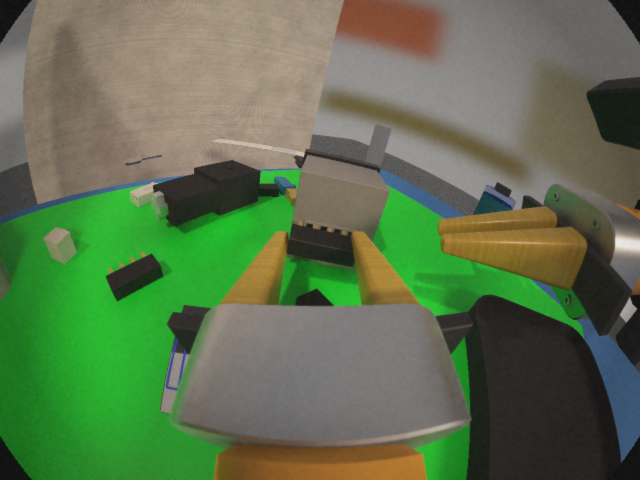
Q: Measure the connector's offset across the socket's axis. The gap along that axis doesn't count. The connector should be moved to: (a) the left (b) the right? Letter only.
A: b
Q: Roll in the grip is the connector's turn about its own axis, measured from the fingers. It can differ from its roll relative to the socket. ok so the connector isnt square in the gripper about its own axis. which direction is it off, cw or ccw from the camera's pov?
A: cw
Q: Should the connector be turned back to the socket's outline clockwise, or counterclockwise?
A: counterclockwise
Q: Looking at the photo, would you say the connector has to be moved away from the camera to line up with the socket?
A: Yes
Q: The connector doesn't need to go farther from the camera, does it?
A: Yes, it does.
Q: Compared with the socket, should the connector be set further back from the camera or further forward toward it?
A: Further back
